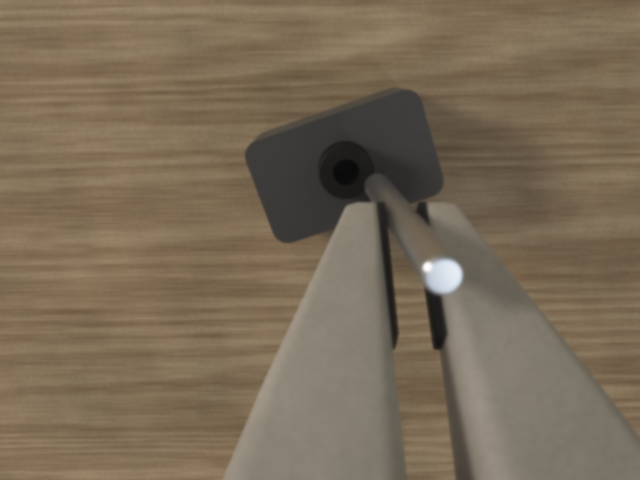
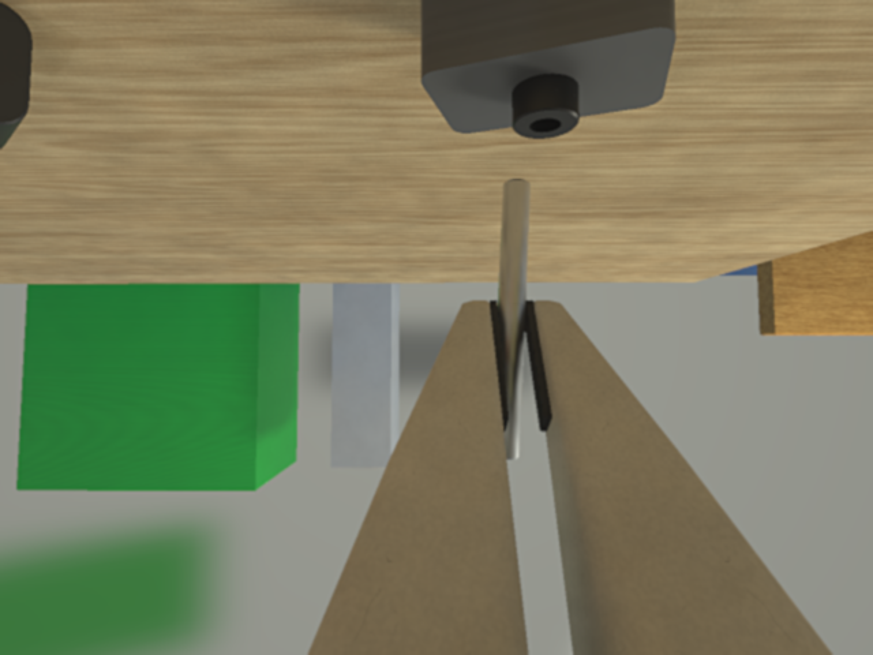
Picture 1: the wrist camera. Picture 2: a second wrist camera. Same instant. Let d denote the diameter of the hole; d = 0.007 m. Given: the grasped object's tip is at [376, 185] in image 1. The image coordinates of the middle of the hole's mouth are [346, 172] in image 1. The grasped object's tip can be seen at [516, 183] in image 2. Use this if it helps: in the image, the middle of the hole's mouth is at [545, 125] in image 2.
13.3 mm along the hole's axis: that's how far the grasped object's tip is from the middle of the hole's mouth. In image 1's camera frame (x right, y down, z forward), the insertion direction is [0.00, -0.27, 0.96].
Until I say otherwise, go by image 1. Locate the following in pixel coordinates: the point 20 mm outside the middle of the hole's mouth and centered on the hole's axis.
[350, 187]

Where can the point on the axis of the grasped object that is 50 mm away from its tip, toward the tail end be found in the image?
[427, 254]

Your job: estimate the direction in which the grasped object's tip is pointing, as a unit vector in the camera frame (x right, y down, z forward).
[-0.06, -0.29, 0.96]

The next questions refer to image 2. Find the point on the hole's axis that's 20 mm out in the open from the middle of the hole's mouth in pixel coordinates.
[546, 213]

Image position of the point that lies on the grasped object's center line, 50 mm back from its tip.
[506, 413]

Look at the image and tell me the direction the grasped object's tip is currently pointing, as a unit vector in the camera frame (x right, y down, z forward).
[0.06, -0.99, 0.09]

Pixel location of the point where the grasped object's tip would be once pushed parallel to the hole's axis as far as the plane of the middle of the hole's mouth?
[516, 123]

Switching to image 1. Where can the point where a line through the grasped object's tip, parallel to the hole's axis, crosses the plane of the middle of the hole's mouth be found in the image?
[371, 175]

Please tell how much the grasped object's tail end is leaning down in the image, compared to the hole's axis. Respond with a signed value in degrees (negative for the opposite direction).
1

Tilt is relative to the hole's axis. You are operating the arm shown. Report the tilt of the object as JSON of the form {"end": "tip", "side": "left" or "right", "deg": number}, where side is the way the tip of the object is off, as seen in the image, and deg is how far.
{"end": "tip", "side": "left", "deg": 3}

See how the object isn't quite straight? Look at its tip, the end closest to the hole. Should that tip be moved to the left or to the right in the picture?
Right

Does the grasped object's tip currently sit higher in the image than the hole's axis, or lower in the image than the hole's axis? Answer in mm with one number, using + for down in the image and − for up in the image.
1

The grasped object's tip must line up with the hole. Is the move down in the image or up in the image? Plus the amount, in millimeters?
Up, 1 mm
